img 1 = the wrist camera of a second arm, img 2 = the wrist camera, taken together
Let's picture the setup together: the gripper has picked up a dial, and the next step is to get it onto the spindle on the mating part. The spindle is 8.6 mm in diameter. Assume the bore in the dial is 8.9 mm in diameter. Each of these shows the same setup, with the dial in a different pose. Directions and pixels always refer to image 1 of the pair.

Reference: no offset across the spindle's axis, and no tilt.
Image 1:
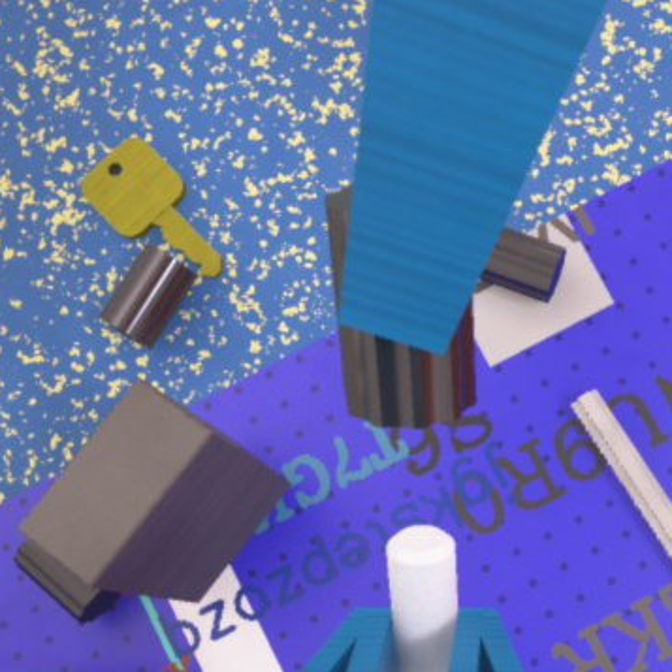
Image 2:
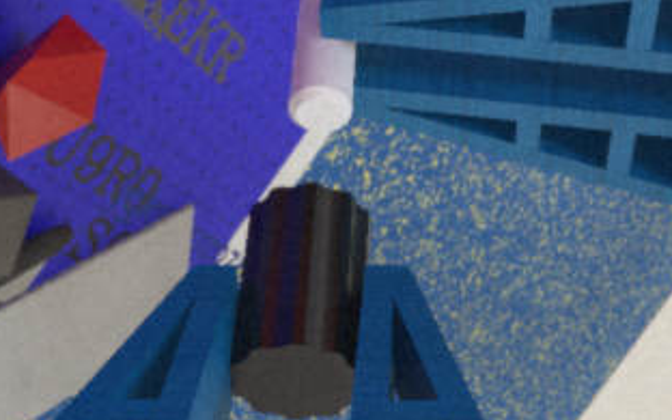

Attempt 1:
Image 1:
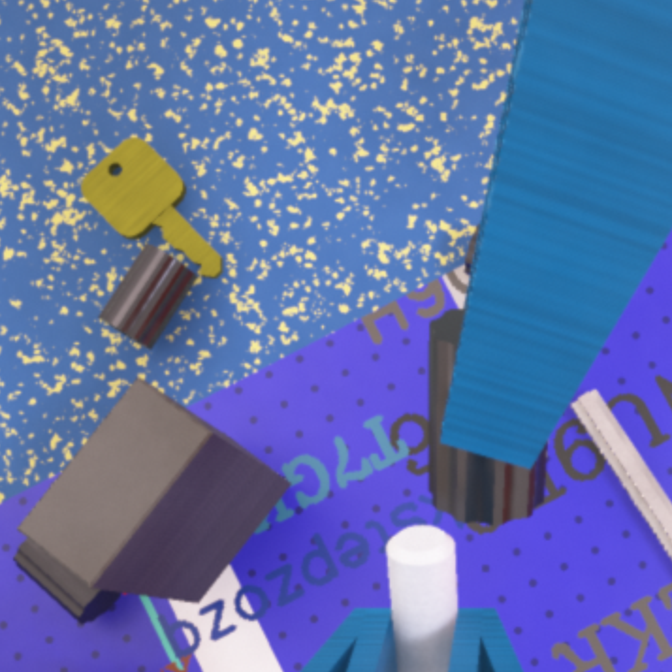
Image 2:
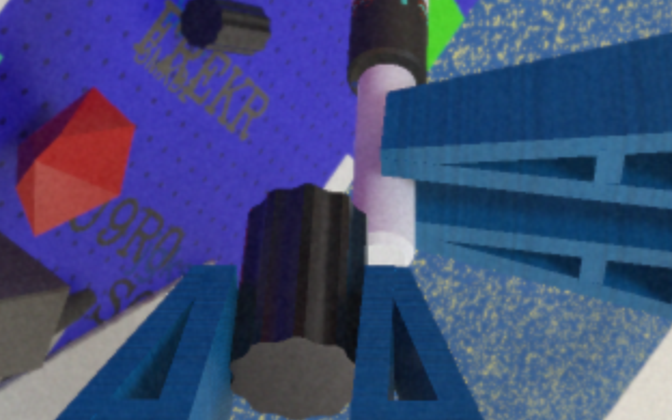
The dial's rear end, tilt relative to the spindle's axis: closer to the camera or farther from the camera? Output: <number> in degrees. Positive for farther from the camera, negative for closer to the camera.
-1

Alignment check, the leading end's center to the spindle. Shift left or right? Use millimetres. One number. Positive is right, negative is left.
-8.8

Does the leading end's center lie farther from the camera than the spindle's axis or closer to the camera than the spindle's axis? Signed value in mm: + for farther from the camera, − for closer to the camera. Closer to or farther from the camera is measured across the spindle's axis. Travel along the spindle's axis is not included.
8.1
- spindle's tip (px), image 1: (420, 538)
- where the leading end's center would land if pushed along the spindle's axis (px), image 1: (486, 503)
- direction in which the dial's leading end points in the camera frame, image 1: [-0.06, 0.84, 0.55]
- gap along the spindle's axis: 1.3 mm

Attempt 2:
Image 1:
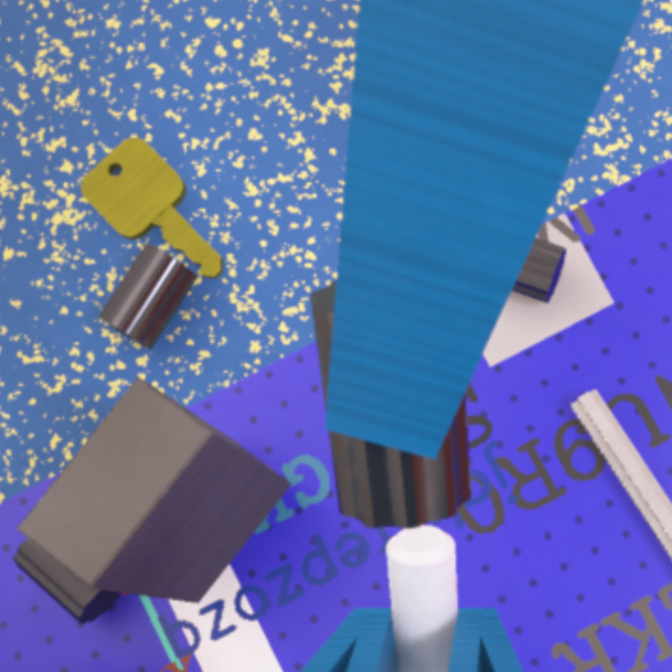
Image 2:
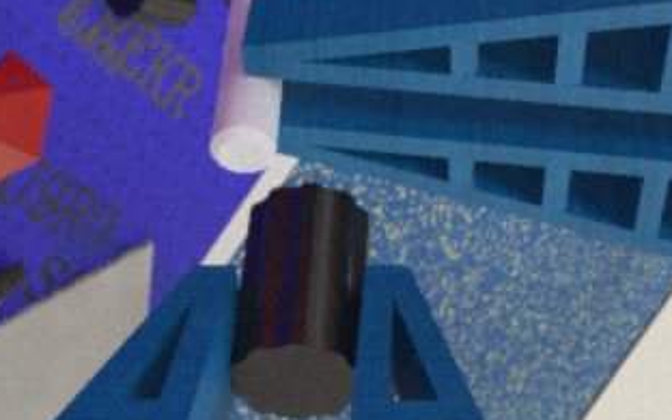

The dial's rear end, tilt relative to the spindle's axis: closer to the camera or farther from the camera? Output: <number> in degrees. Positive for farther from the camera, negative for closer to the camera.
1

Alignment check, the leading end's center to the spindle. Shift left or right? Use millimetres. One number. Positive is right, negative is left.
1.5

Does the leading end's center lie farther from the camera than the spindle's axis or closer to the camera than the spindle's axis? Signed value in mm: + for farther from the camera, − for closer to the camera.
-9.3
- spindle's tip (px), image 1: (420, 538)
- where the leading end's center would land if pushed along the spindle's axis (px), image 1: (410, 580)
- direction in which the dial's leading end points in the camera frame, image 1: [0.02, 0.86, 0.52]
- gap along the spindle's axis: 11.7 mm

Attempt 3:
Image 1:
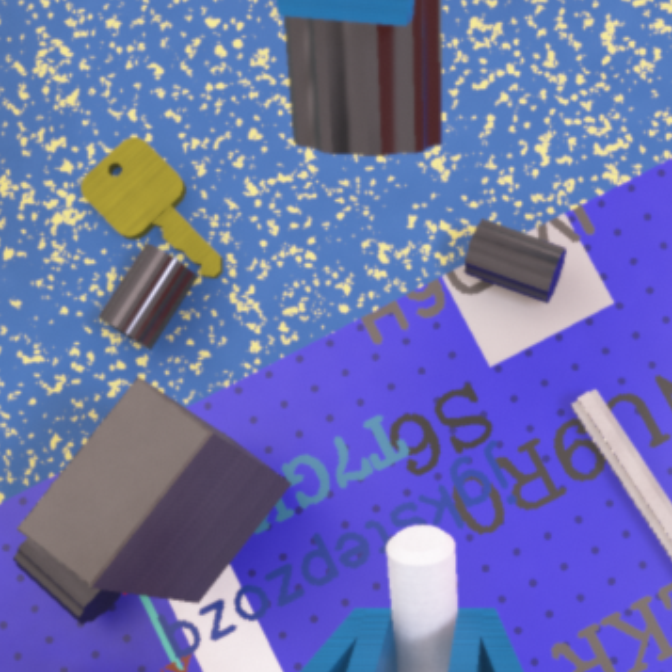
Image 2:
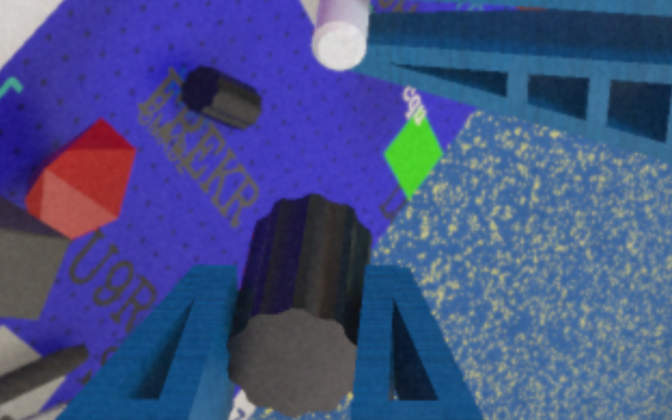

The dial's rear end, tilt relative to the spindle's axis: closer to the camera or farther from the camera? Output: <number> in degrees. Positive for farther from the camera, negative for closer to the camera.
0

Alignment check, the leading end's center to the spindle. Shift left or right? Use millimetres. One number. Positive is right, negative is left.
2.6

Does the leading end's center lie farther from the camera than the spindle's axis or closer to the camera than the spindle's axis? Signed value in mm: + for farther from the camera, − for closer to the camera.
0.7
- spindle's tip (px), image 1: (420, 538)
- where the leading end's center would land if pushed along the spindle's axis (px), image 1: (399, 537)
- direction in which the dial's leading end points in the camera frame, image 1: [-0.04, 0.85, 0.53]
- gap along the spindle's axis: 48.4 mm

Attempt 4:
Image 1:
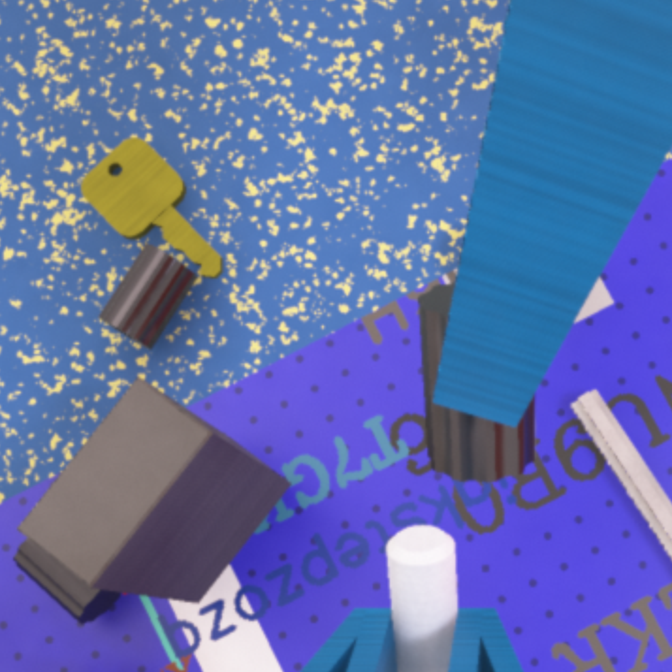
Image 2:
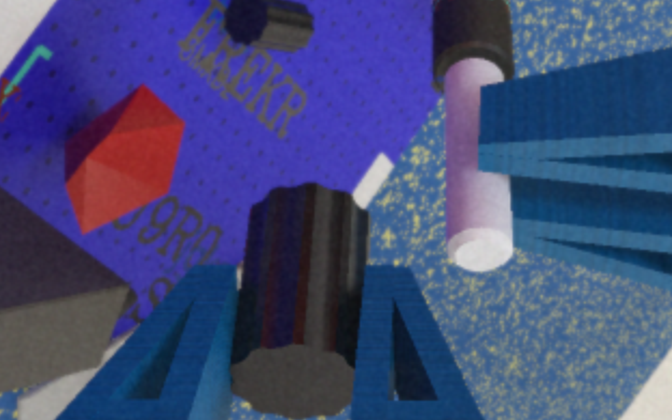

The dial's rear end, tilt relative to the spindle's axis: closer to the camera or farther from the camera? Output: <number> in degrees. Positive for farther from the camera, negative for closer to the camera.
0

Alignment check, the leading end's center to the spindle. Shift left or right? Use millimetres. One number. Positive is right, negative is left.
-8.7

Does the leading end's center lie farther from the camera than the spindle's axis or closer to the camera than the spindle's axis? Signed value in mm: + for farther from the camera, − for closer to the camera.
20.6
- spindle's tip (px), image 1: (420, 538)
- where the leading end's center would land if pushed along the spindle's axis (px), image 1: (481, 459)
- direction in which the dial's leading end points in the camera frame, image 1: [0.00, 0.85, 0.53]
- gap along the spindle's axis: 0.4 mm
